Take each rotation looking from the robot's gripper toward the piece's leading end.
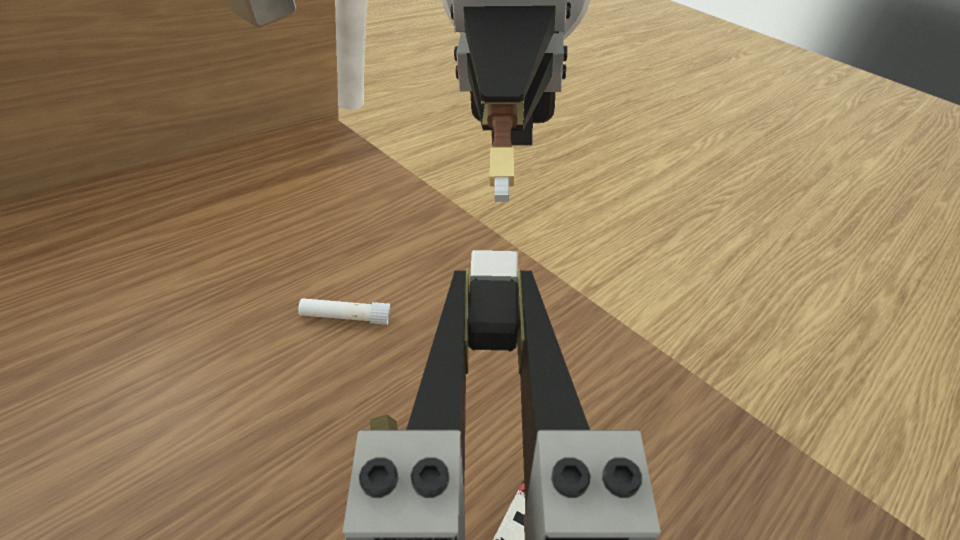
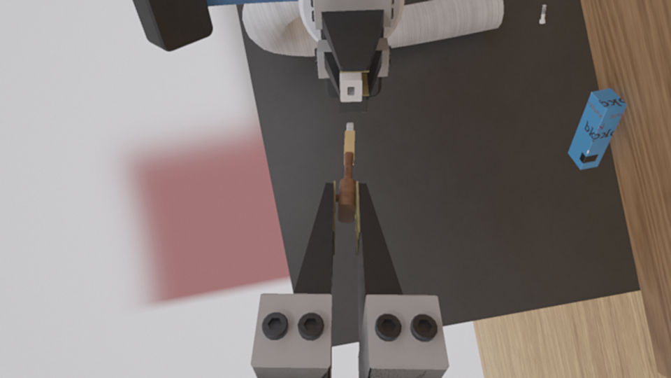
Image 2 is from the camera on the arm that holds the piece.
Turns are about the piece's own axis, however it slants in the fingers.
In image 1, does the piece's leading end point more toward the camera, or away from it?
toward

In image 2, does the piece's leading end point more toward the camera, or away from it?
away

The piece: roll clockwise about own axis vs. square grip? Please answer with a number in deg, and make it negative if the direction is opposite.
0
